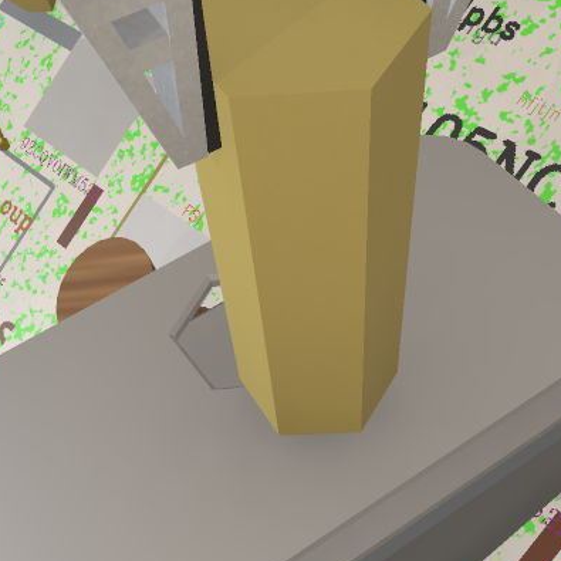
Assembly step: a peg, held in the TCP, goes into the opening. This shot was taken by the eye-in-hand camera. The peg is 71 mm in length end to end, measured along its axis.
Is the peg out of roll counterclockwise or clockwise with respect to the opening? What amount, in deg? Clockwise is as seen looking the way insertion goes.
Clockwise, 4°
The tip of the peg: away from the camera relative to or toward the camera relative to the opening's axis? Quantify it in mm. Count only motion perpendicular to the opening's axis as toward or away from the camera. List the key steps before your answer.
Leading end at (318, 375), opening at (251, 325)
Gap along the axis ≈ 4.0 mm
Pushed straight in, it lands at (318, 386)
Its miss has a component of 68.9 px toward the camera
Scale that way ≈ 3.91 px/mm
Offset = 68.9 / 3.91 = 17.6 mm
=> Toward, 17.6 mm
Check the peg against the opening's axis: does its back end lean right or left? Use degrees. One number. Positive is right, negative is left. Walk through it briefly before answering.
Leading end at (318, 375)
50 mm back along its center line: (306, 168)
If it were straight, that would be at (306, 168)
The difference has a component of 0.0 px left
At about 7.12 px/mm, that's 0.0 / 7.12 = 0.0 mm
Its back end leans asin(0.0 / 50) = 0° that way
=> 0
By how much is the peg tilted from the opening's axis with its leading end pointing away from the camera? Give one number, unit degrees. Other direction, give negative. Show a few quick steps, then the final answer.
If it were straight, the peg would be seen about 35° from end-on
It's seen about 35° from end-on
Its back end leans 35 - 35 = 0°
=> 0
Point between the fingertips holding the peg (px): (306, 95)
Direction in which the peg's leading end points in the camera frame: [0.06, 0.47, 0.88]
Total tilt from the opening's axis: 0°
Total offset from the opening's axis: 21.5 mm
